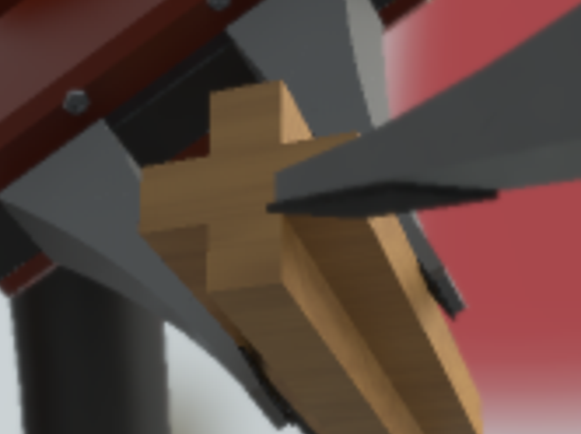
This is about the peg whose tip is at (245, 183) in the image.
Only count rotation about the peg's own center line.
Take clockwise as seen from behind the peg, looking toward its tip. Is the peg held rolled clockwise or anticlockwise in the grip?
Anticlockwise
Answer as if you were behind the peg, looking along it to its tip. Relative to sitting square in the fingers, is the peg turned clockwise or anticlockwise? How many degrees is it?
Anticlockwise, 30.6 deg
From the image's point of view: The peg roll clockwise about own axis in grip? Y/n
Yes
